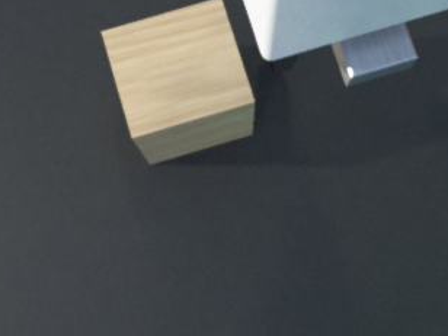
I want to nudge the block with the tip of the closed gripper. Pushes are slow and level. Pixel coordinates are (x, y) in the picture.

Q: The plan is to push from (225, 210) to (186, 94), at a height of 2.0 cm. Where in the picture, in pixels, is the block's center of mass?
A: (183, 87)

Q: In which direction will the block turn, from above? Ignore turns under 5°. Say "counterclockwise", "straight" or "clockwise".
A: straight
